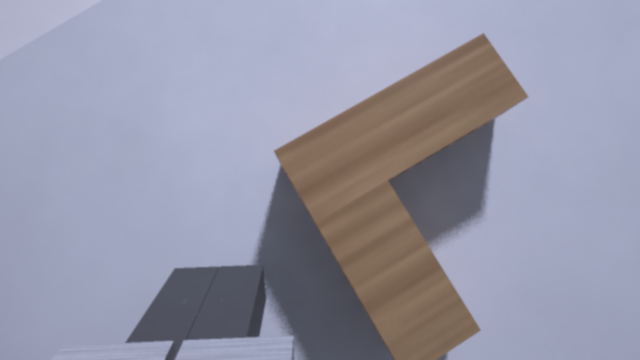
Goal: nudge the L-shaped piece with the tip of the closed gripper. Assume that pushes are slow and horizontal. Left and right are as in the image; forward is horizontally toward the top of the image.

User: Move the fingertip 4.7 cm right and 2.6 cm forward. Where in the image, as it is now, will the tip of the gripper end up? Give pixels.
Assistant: (364, 202)

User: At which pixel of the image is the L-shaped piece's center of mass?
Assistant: (393, 185)

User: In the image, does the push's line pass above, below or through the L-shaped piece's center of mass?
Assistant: Through it

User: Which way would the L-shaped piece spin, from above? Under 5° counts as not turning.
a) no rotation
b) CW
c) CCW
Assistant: a
